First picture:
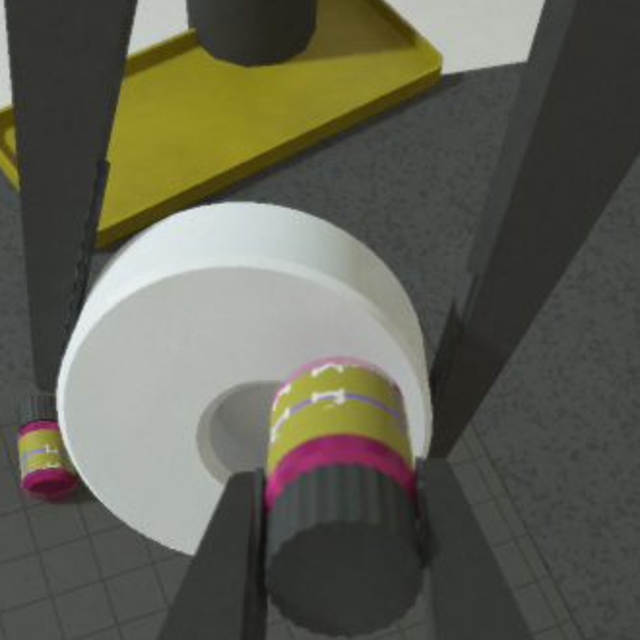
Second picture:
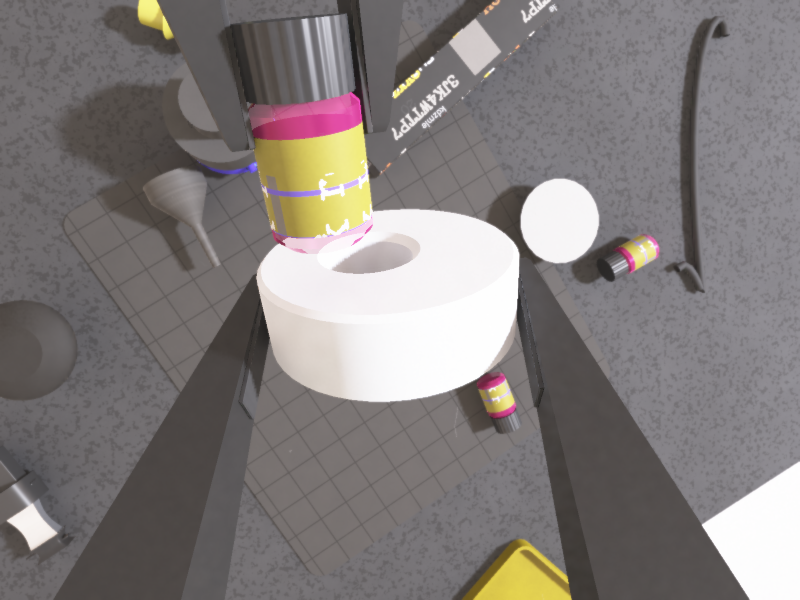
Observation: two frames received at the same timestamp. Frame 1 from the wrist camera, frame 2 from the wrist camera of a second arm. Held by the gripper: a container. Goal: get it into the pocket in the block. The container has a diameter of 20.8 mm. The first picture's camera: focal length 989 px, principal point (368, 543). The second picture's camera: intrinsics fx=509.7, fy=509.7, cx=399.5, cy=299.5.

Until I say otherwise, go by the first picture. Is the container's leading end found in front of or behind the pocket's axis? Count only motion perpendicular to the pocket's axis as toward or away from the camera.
In front

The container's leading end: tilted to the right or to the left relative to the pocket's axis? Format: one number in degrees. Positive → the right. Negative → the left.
-1

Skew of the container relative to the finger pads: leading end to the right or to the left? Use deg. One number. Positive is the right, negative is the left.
-2

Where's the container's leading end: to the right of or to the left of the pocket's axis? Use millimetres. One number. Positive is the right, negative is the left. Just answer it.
10.8

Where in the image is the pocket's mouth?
(271, 443)

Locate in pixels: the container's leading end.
(338, 409)

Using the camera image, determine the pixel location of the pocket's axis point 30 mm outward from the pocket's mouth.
(261, 559)

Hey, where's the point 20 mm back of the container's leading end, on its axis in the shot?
(341, 485)

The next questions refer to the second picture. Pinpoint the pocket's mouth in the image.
(369, 250)

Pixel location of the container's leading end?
(325, 236)

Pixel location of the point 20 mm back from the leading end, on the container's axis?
(308, 139)

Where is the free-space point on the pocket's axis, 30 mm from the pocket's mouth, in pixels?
(355, 126)

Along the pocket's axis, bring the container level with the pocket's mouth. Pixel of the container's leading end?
(332, 284)

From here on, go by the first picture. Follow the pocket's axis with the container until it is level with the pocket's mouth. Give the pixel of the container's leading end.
(338, 370)
